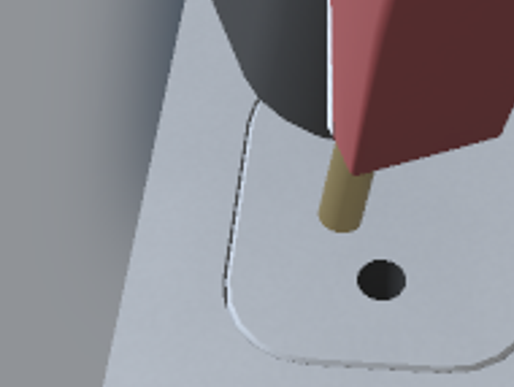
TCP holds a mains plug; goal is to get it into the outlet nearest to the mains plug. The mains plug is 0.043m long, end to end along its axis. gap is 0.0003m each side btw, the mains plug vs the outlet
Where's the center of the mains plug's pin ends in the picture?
(308, 150)
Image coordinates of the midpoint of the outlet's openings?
(386, 204)
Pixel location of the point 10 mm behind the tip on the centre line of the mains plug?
(325, 77)
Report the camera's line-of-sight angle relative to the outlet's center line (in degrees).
39 deg
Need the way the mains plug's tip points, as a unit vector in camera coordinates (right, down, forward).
[-0.18, 0.82, 0.54]
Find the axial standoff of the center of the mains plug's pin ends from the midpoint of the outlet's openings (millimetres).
7.1 mm
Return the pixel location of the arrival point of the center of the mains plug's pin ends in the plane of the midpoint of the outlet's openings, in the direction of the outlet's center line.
(308, 195)
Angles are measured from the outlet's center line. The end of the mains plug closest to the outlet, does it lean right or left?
It leans left.
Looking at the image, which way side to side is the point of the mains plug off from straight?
Left
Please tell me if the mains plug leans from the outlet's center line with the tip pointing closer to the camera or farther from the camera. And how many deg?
Closer, 5 deg
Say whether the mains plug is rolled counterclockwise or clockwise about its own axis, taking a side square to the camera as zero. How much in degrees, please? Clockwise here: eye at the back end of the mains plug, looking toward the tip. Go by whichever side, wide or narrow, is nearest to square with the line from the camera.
Counterclockwise, 28 deg
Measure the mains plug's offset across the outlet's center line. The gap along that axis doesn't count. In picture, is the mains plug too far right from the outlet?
No
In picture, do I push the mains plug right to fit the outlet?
Yes
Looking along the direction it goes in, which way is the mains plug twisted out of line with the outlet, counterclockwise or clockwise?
It's twisted 23° counterclockwise out of line.
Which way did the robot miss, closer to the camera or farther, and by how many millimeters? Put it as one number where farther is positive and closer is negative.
+1.1 mm
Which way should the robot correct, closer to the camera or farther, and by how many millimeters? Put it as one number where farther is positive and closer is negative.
-1.1 mm
